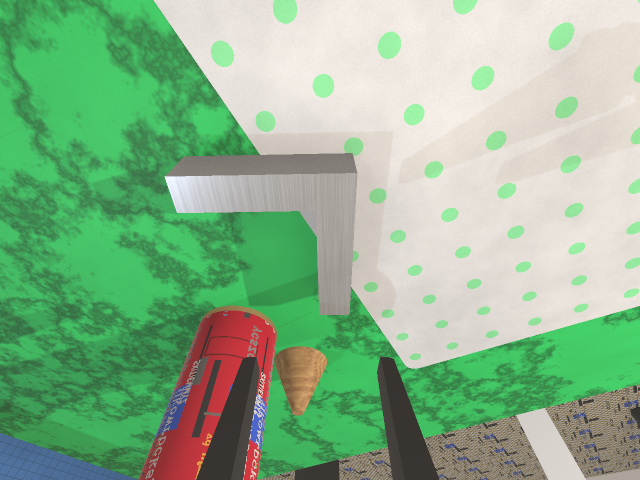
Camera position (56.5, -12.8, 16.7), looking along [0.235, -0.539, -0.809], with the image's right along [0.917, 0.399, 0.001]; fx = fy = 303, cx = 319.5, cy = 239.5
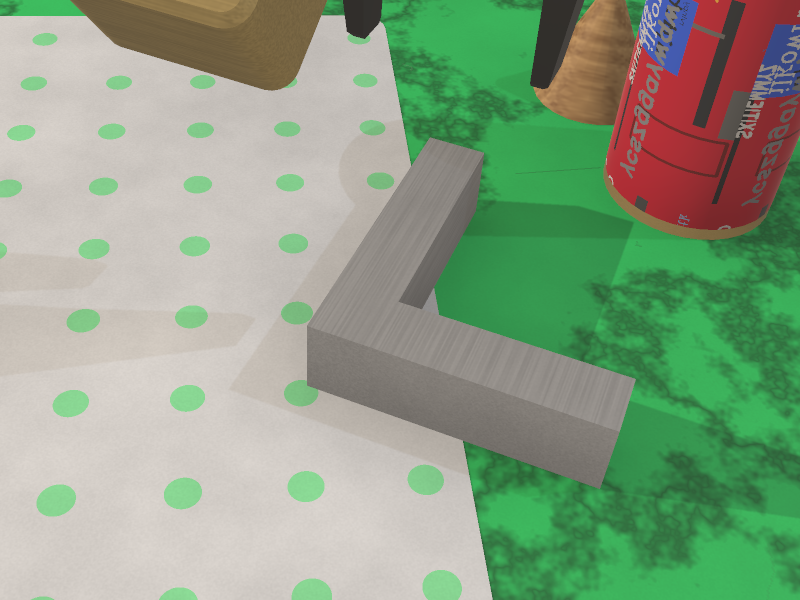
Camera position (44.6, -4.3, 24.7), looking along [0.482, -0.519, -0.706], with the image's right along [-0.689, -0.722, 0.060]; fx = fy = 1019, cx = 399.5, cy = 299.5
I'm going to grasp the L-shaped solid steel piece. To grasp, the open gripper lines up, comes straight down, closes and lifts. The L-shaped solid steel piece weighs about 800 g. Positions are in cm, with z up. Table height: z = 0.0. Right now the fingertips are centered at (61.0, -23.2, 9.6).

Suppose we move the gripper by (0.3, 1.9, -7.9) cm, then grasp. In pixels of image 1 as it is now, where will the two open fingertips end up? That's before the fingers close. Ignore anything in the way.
(294, 223) and (377, 223)

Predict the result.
It's held firmly, and lifts cleanly.
